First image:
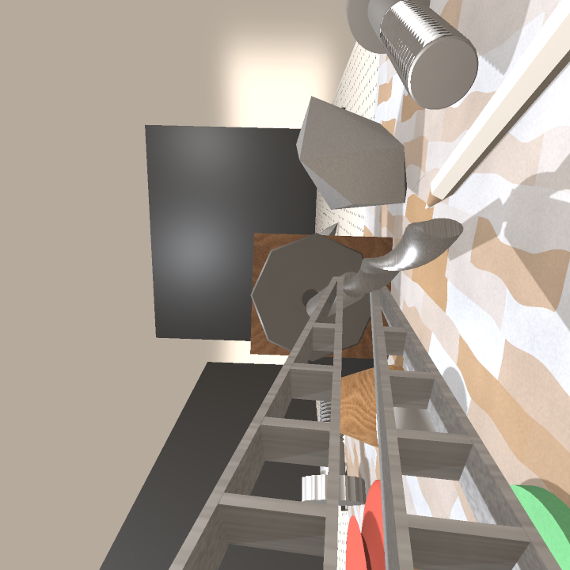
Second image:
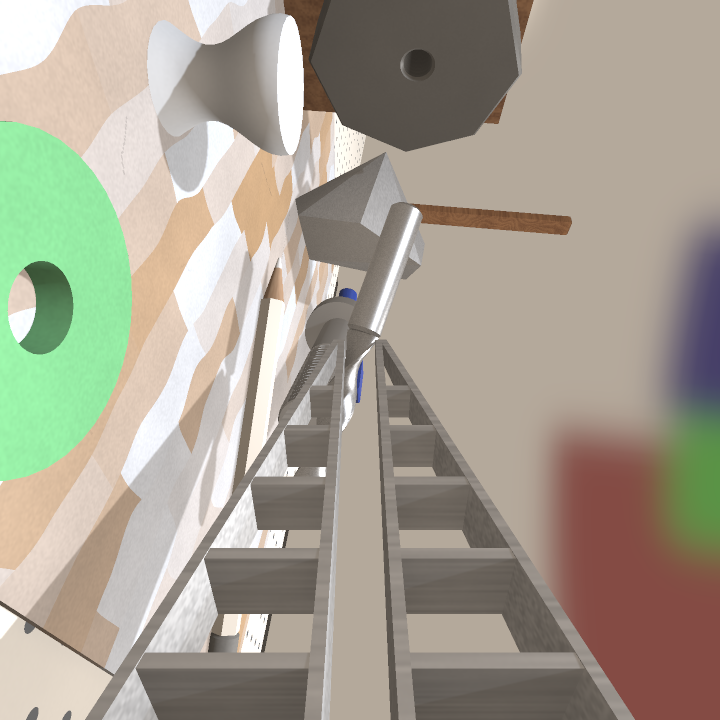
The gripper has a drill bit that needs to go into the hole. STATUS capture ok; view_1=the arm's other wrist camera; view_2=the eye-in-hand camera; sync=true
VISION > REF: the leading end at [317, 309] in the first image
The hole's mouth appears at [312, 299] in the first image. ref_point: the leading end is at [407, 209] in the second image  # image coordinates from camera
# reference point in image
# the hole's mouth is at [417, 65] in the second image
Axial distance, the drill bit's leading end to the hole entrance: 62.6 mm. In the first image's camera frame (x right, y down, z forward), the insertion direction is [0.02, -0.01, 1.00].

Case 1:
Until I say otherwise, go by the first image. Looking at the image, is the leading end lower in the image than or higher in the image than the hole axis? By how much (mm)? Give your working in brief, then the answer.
Leading end at [317, 309], hole at [312, 299]
Gap along the axis ≈ 62.6 mm
Pushed straight in, it lands at [310, 301]
Its miss has a component of 1.8 px down in the image
Scale that way ≈ 1.8 px/mm
Offset = 1.8 / 1.8 = 1.0 mm
So: lower, 1.0 mm
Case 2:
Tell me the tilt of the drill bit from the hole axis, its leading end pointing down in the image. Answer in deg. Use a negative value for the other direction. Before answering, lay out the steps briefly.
Leading end at [317, 309]
50 mm back along its center line: [370, 274]
If it were straight, that would be at [328, 322]
The difference has a component of 47.3 px up in the image
At about 3.65 px/mm, that's 47.3 / 3.65 = 13.0 mm
Its tail end leans asin(13.0 / 50) = 15° that way, so its leading end points down in the image
So: 15
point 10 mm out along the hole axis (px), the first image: [313, 300]
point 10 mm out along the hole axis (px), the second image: [415, 85]
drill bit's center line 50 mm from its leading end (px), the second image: [347, 377]
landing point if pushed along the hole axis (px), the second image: [421, 62]
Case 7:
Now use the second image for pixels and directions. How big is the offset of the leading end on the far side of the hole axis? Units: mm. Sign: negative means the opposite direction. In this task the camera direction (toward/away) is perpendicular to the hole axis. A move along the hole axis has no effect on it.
-1.0
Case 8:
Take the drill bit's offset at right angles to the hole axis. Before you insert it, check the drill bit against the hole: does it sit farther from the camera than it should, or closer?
Closer
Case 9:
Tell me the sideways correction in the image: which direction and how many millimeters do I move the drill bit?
Left, 1.2 mm
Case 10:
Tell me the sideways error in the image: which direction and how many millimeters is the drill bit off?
Right, 1.2 mm
